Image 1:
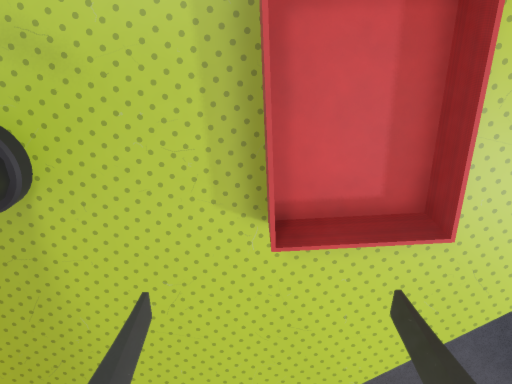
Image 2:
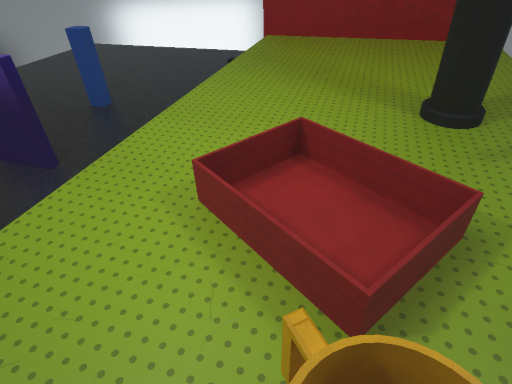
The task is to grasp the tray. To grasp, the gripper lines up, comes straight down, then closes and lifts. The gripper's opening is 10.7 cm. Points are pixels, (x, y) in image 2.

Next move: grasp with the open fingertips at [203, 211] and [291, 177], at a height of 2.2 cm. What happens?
It's held firmly, and lifts cleanly.
